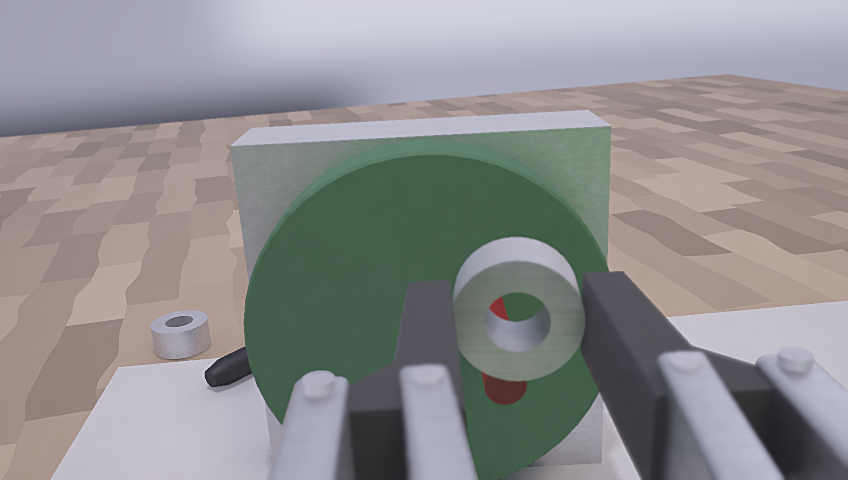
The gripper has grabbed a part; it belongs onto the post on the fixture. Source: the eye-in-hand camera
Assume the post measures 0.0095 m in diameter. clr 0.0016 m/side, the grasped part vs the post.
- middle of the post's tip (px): (505, 386)
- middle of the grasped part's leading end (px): (515, 294)
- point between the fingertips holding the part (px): (516, 317)
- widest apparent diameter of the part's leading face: 123 px
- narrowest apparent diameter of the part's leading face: 111 px
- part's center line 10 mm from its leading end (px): (517, 315)
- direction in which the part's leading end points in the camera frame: [0.08, -0.34, 0.94]
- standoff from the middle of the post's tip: 2.7 mm
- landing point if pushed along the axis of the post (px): (513, 289)
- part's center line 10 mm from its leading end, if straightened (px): (522, 314)
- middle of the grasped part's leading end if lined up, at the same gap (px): (507, 392)
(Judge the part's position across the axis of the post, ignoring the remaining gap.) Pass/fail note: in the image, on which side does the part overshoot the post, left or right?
Right
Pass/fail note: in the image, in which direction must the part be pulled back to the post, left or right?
Left
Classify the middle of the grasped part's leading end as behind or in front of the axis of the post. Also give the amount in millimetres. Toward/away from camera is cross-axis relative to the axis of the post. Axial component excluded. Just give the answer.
21.9 mm in front
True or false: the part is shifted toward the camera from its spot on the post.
True
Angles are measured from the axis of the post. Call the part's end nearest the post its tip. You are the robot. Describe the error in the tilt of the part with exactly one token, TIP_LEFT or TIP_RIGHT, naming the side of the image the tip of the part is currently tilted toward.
TIP_RIGHT
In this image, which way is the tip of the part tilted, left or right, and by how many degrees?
Right, 6 degrees
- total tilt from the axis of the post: 6°
